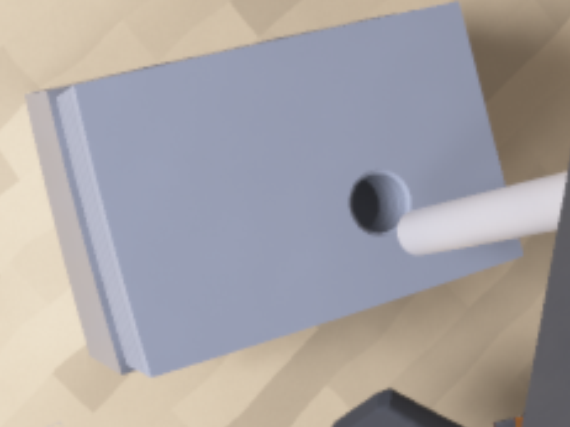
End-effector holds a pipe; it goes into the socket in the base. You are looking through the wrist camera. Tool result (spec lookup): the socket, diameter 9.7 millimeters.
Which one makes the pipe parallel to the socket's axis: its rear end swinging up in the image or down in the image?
Down
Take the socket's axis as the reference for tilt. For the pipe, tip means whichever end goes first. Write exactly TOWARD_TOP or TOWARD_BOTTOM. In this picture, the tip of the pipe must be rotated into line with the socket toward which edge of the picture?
TOWARD_TOP
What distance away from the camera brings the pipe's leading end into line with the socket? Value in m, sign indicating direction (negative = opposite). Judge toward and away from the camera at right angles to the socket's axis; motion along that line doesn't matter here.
-0.0024
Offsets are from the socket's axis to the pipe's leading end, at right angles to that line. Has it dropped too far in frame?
Yes
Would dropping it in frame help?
No
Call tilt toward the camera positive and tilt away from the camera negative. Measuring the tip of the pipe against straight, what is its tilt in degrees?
+3°
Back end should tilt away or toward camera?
toward
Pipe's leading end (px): (417, 232)
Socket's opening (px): (380, 202)
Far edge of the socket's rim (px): (407, 202)
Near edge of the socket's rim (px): (353, 203)
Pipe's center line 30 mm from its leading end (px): (519, 210)
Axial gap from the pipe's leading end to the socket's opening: 0.0088 m
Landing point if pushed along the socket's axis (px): (395, 232)
